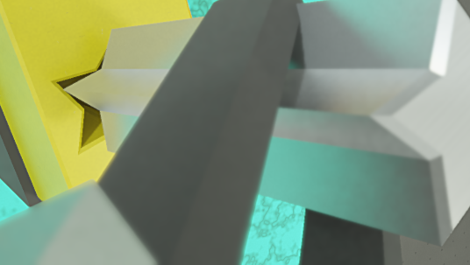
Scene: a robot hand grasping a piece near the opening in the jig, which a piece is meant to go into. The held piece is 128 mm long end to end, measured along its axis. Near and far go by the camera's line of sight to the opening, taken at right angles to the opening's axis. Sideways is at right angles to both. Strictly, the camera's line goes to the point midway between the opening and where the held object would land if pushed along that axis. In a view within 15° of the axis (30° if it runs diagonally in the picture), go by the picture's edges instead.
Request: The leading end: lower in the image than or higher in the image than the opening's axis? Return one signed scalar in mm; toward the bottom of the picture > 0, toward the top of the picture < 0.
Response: -2.7
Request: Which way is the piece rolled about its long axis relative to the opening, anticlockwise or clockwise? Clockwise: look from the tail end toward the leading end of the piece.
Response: anticlockwise
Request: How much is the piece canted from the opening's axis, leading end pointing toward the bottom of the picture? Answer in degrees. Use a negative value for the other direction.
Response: 6
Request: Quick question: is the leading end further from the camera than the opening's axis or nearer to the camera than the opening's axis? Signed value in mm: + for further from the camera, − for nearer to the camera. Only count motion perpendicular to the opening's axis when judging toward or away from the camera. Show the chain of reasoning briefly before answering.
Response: Leading end at x=127, y=89, opening at x=117, y=96
Gap along the axis ≈ 10.2 mm
Pushed straight in, it lands at x=113, y=83
Its miss has a component of 9.7 px nearer to the camera
Scale that way ≈ 3.28 px/mm
Offset = 9.7 / 3.28 = 3.0 mm
Answer: -3.0
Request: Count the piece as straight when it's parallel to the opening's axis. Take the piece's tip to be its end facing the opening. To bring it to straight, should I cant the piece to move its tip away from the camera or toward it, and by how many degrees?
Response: Tip toward the camera, 7°
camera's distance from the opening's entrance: 21.0 cm
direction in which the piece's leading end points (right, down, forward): [-0.62, 0.02, 0.79]
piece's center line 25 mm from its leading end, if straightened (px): x=168, y=107
